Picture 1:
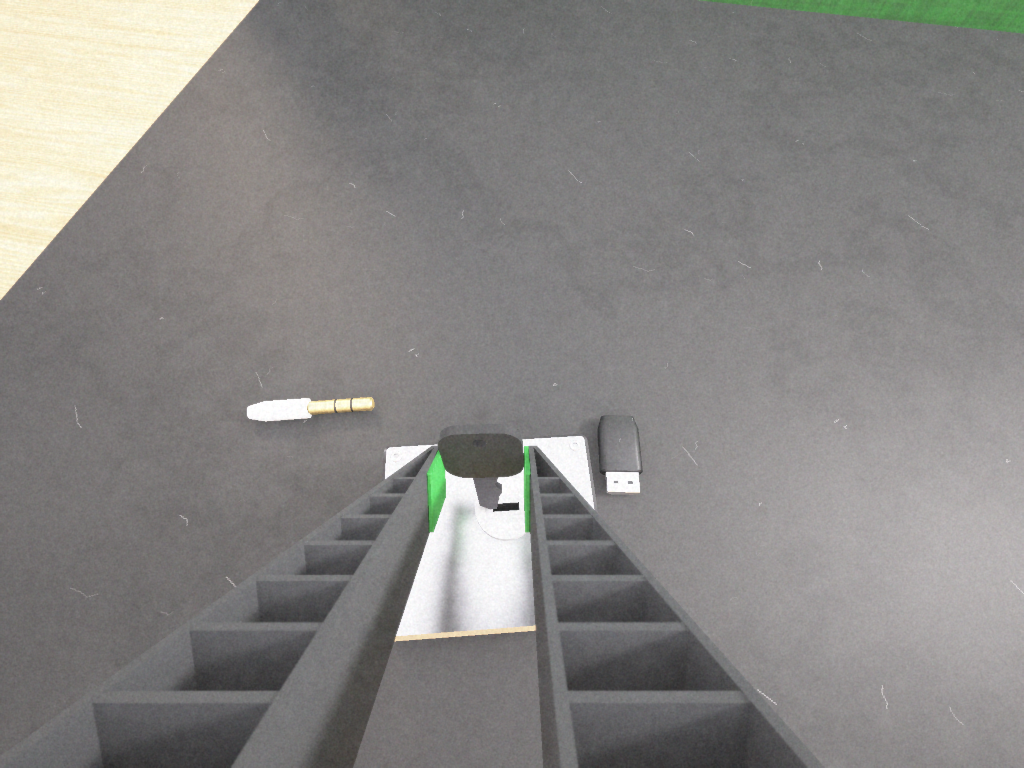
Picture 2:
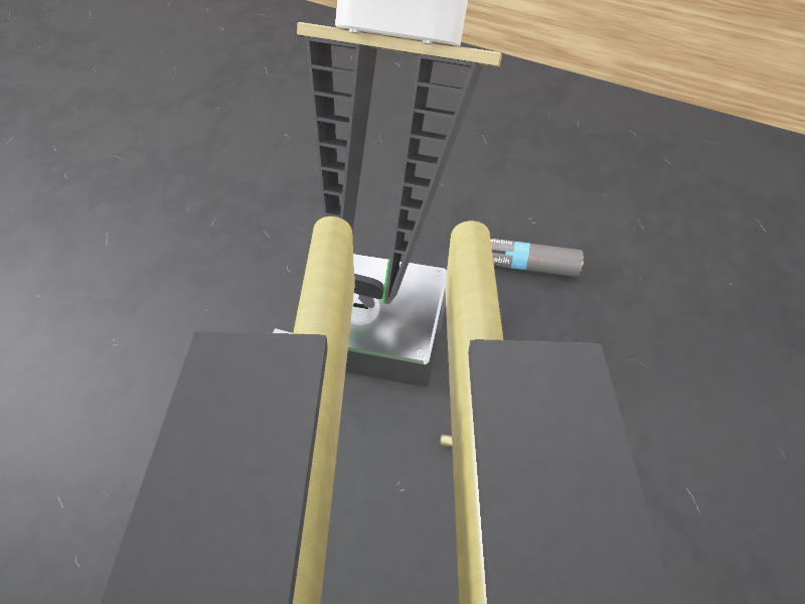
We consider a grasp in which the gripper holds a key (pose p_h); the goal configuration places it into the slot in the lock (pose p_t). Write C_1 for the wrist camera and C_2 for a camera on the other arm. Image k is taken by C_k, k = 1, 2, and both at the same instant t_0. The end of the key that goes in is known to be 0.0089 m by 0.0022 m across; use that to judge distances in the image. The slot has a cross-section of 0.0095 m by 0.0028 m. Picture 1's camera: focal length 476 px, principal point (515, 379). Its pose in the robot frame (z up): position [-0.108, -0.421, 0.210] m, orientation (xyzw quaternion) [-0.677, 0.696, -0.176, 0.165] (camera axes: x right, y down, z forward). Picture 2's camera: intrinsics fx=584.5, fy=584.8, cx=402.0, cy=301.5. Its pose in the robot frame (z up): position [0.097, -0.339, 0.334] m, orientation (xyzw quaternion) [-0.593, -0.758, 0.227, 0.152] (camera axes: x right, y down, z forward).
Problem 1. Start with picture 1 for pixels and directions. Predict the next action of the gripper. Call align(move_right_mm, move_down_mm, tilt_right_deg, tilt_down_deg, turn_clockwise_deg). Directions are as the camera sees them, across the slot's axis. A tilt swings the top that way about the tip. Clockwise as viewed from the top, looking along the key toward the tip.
align(4.5, -0.2, 4, 13, -4)
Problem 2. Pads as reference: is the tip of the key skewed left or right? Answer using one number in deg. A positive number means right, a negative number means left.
3.2
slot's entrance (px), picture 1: (505, 507)
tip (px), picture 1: (493, 506)
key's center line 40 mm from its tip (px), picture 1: (480, 444)
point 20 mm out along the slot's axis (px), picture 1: (505, 492)
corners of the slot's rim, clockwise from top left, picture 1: (492, 503), (518, 502), (519, 510), (492, 511)
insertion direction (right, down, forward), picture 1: [-0.01, 0.47, 0.88]
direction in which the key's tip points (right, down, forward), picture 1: [0.06, 0.65, 0.75]
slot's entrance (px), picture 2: (360, 305)
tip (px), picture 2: (367, 305)
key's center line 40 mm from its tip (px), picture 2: (360, 282)
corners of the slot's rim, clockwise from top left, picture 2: (353, 302), (369, 305), (368, 309), (352, 306)
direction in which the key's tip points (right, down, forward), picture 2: [0.04, 0.31, 0.95]
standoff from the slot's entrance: 2.0 mm
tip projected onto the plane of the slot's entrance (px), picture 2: (368, 307)
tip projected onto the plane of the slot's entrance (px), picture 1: (493, 507)
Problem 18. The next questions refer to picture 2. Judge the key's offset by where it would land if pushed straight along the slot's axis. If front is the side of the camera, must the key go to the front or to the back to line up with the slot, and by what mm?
To the back, 1.9 mm.
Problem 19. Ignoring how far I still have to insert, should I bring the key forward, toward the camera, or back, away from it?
I should bring it back.
